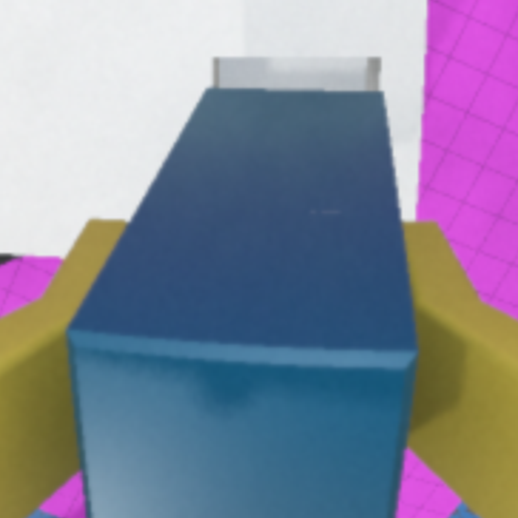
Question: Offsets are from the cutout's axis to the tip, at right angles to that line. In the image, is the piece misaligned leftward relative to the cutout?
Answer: Yes
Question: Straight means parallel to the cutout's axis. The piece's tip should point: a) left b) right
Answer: a
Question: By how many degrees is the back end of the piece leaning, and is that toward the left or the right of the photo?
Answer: 5°, toward the left.
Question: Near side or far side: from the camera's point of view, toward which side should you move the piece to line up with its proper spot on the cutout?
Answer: Near side
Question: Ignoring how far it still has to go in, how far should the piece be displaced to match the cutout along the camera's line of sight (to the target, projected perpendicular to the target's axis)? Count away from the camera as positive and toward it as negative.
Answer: -2 mm
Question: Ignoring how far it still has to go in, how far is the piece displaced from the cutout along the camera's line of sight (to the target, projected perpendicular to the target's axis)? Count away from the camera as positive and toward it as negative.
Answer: +2 mm
